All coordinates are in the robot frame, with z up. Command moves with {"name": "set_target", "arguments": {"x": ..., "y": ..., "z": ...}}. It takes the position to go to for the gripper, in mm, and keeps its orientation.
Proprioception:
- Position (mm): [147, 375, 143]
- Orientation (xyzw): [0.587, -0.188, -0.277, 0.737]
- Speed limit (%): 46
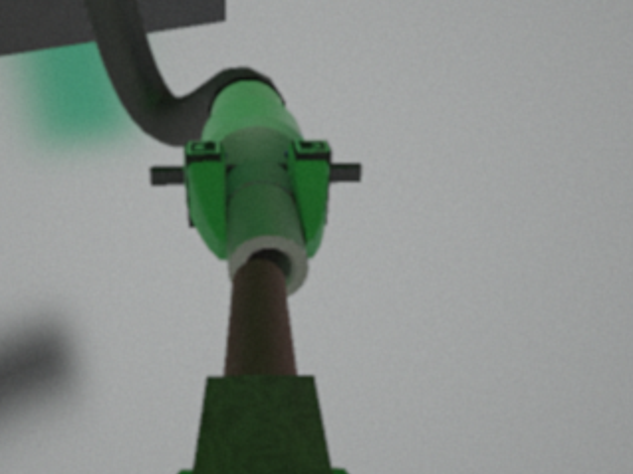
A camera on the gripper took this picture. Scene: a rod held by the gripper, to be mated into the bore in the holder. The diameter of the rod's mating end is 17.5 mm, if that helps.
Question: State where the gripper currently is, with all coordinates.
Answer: [147, 375, 143]
